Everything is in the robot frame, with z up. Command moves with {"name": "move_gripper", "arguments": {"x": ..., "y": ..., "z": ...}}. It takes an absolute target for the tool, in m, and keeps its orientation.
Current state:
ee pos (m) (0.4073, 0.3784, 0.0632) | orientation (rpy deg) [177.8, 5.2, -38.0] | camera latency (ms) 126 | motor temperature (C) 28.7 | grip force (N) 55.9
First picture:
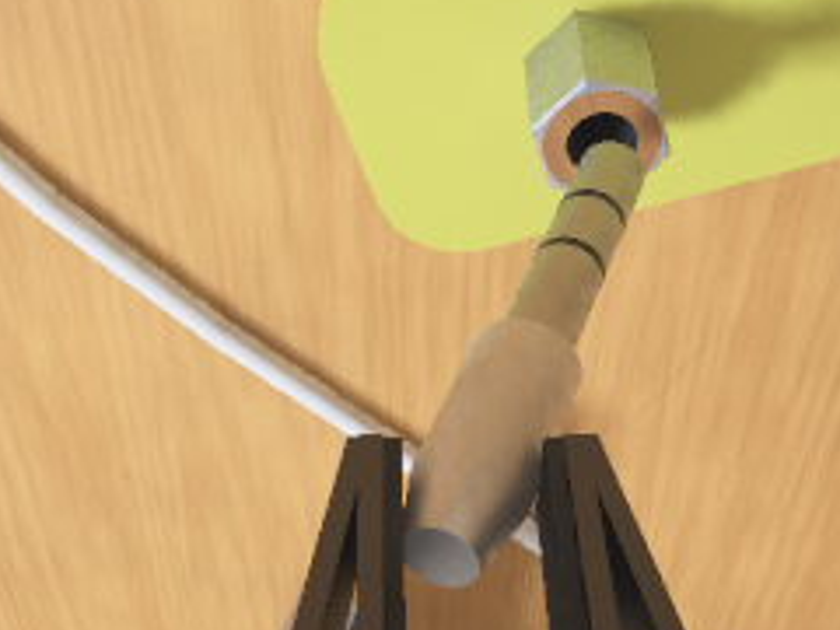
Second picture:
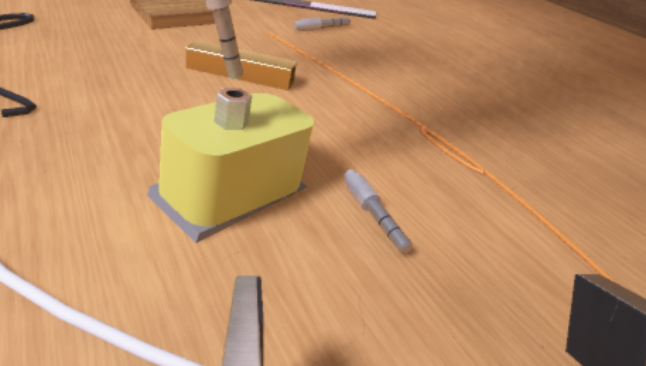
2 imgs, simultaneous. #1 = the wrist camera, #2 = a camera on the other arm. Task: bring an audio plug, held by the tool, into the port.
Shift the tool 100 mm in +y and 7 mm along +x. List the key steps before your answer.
Now at (0.4073, 0.3784, 0.0632)
Move by (0.0070, 0.1000, 0.0000)
x: 0.4073 + 0.0070 = 0.4143
y: 0.3784 + 0.1000 = 0.4784
z: 0.0632 + 0.0000 = 0.0632
=> {"name": "move_gripper", "arguments": {"x": 0.4143, "y": 0.4784, "z": 0.0632}}
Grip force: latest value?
55.9 N
